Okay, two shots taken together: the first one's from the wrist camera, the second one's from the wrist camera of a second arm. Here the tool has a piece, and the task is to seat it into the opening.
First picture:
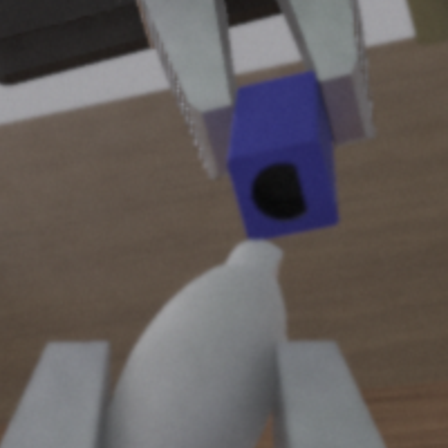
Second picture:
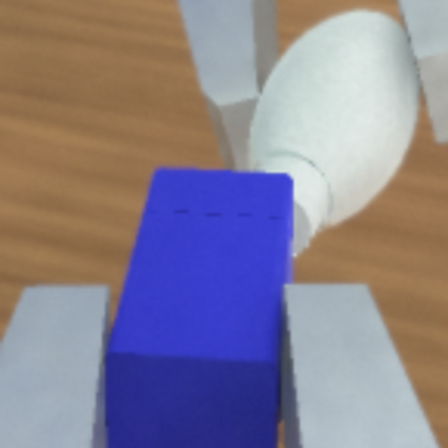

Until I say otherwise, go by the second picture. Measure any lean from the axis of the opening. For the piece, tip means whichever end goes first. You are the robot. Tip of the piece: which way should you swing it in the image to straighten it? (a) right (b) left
a

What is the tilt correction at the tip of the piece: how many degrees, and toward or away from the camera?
2° toward the camera

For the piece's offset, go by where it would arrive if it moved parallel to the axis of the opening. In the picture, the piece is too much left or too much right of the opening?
Too much right

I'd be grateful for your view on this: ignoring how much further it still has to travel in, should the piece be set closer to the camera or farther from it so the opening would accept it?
closer
